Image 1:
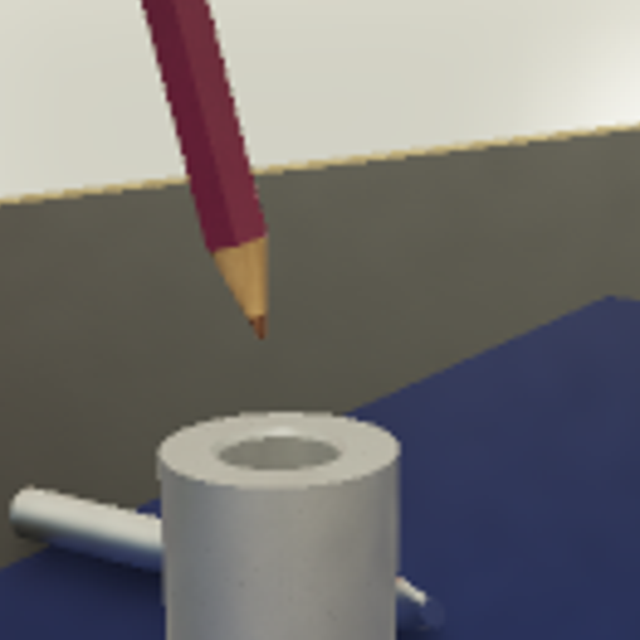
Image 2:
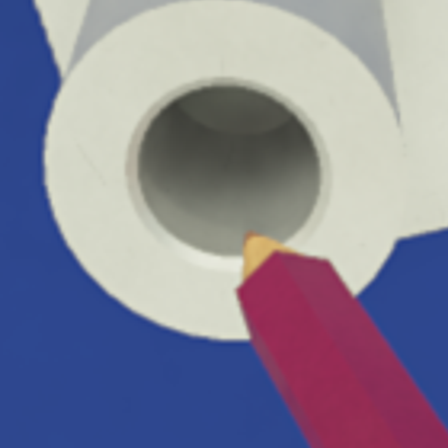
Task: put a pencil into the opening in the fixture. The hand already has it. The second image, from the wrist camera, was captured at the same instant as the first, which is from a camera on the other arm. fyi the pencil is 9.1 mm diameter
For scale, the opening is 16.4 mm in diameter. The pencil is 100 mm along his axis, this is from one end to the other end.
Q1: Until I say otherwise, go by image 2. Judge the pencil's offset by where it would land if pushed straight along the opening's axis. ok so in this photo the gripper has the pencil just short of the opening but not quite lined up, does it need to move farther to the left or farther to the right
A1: farther to the left
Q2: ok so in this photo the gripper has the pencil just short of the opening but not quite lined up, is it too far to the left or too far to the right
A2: too far to the right
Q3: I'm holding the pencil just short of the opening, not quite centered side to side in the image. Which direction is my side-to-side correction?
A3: Leftward.
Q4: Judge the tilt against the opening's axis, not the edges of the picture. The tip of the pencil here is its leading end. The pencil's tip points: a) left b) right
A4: a
